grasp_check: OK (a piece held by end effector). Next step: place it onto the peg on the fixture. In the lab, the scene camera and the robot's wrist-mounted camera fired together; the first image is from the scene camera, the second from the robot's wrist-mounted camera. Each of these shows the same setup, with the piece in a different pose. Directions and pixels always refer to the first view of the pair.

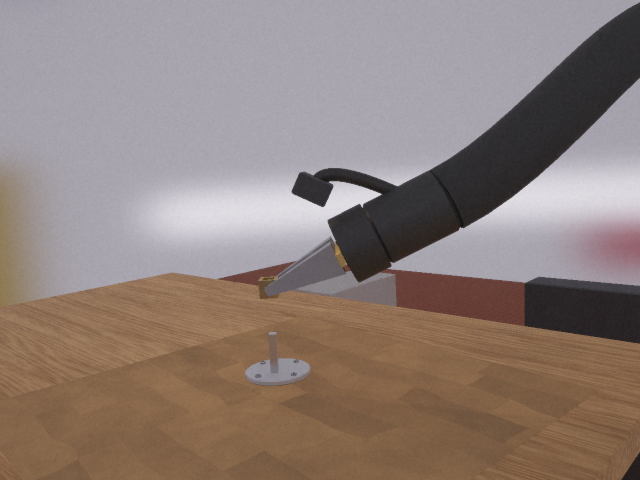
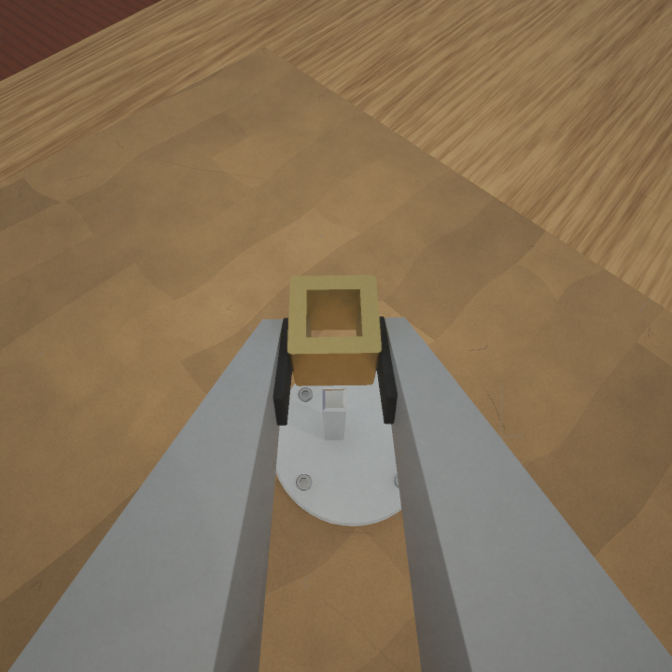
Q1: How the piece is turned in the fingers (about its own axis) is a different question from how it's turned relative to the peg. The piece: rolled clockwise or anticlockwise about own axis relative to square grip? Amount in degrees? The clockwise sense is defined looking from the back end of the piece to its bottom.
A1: 0.0°
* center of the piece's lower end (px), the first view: (269, 296)
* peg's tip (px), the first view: (272, 332)

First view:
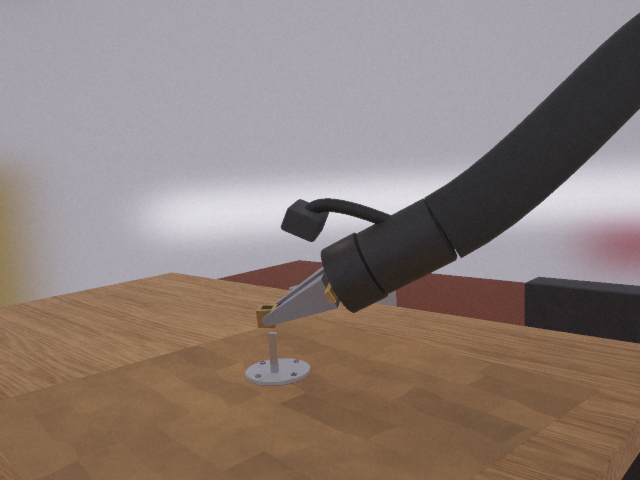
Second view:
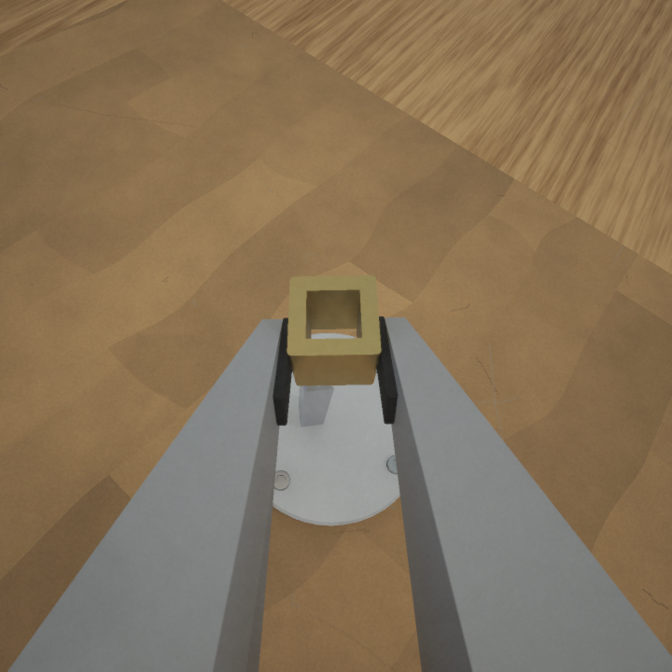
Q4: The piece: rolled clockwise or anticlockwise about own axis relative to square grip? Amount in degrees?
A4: 0.1° clockwise
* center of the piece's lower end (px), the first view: (268, 324)
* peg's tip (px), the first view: (272, 332)

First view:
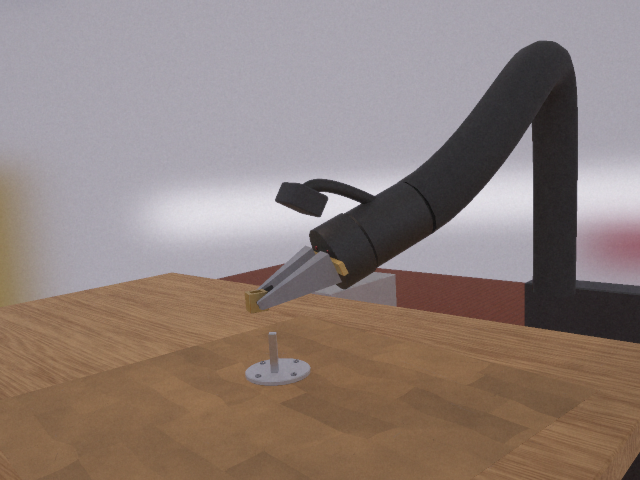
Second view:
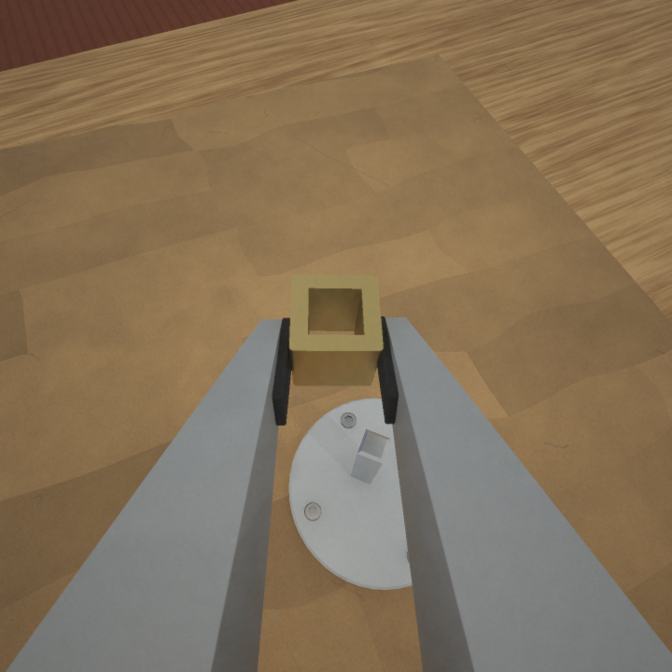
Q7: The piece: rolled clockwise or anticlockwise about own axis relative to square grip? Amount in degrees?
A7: 0.0°
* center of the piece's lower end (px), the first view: (257, 310)
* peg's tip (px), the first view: (272, 332)

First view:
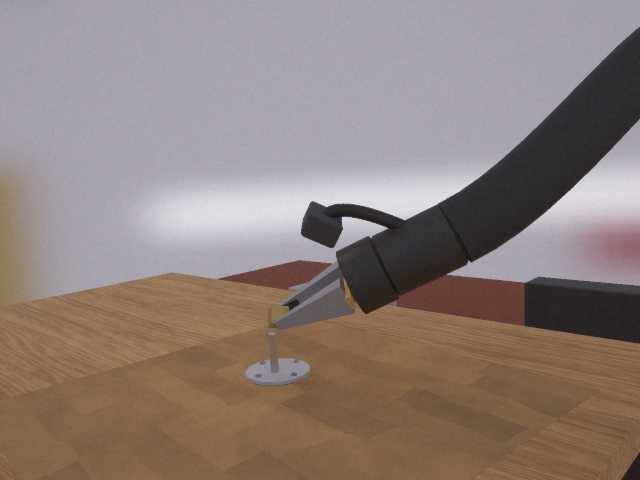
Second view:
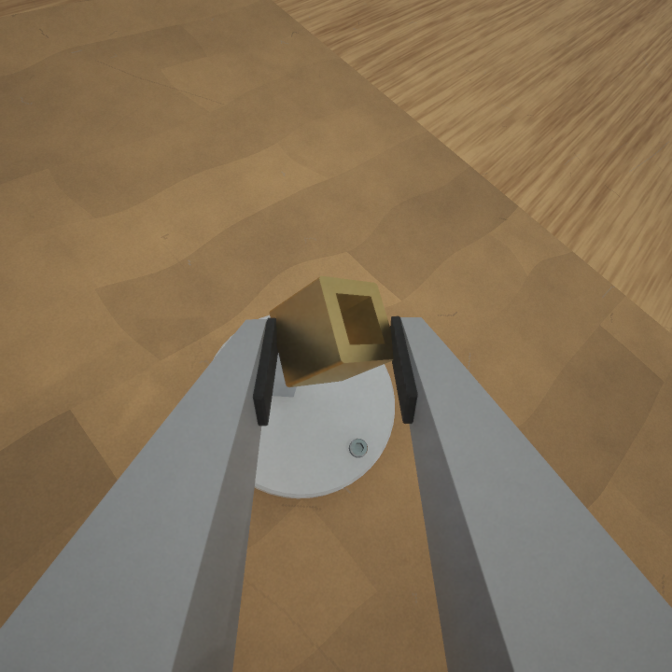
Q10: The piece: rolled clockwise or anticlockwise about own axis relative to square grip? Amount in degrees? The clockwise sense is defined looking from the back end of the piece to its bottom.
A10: 18.3° anticlockwise
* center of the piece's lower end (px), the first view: (278, 326)
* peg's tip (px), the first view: (272, 332)
